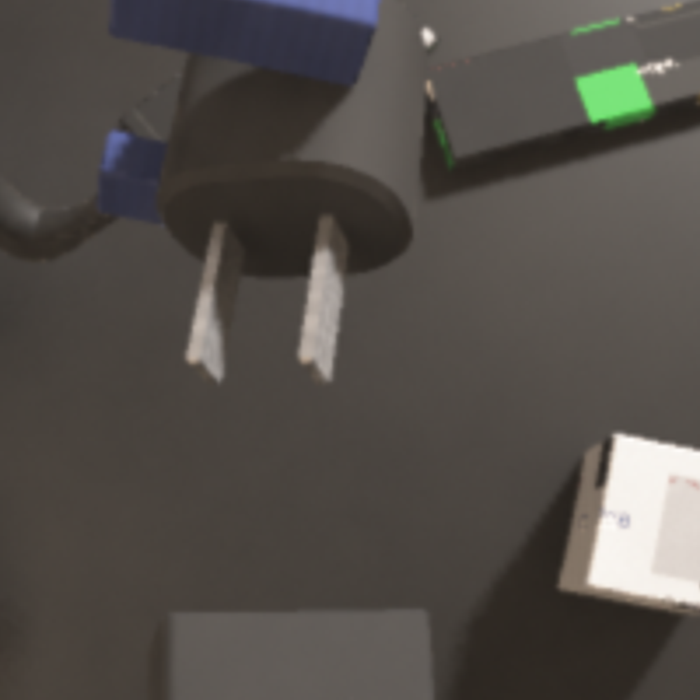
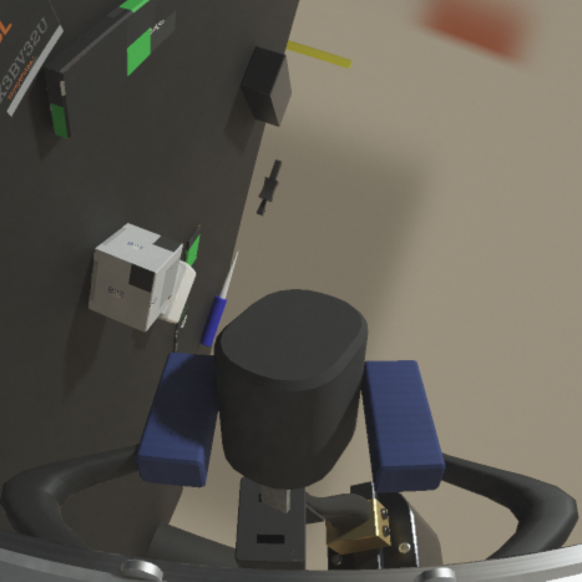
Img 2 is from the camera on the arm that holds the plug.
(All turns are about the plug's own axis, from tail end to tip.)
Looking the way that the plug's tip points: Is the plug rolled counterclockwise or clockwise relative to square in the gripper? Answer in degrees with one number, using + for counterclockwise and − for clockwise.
-28
